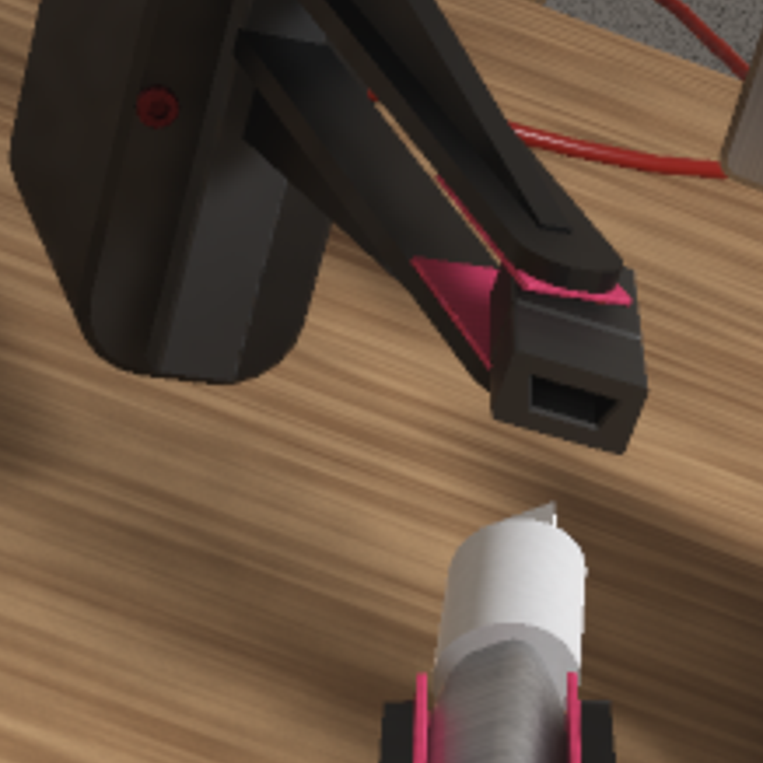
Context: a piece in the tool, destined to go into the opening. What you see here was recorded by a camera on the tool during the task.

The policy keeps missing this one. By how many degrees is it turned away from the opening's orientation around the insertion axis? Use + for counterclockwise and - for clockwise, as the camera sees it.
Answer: 42°
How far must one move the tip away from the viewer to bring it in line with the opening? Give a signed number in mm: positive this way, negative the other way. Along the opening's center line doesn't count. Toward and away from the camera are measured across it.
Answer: 0
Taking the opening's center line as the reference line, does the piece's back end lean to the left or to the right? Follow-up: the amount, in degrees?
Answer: left, 4°
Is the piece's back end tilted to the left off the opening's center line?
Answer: yes
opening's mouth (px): [569, 404]
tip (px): [521, 524]
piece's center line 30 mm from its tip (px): [498, 746]
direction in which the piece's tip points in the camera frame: [0.06, -0.52, 0.85]
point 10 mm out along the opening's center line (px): [573, 463]
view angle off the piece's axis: 30°
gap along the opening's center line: 18 mm
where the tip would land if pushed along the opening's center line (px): [518, 410]
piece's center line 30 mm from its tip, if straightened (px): [527, 755]
